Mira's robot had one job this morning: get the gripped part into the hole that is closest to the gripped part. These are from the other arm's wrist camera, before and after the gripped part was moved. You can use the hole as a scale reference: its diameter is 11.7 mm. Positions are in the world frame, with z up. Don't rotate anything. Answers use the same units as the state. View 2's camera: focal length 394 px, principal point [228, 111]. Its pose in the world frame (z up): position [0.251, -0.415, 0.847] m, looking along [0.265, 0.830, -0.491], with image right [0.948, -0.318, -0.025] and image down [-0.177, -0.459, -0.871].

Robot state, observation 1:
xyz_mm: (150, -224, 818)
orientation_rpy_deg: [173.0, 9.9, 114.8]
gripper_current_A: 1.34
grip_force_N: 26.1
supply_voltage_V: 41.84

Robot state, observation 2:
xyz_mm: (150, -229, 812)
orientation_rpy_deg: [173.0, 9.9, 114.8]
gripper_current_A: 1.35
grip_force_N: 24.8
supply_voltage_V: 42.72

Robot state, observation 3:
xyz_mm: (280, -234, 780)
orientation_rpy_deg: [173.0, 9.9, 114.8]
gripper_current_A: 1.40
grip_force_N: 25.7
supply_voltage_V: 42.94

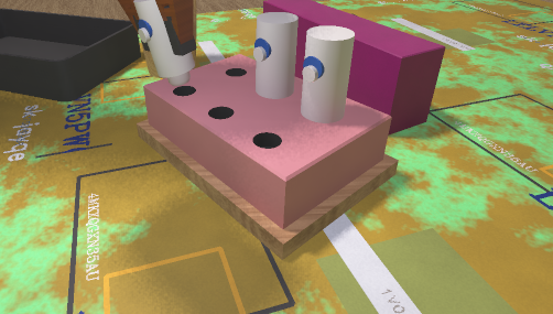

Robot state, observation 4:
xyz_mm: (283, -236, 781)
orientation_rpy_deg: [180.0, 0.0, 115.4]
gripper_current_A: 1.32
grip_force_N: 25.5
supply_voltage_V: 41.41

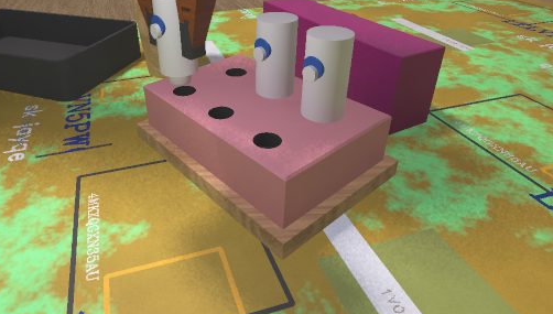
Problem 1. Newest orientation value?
[180.0, 0.0, 115.4]
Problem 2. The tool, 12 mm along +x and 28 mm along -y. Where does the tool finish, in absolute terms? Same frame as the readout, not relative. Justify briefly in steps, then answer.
Now at (283, -236, 781)
Move by (12, -28, 0)
x: 283 + 12 = 295
y: -236 - 28 = -264
z: 781 + 0 = 781
So: (295, -264, 781)
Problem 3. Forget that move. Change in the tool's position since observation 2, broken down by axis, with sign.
(133, -7, -31)
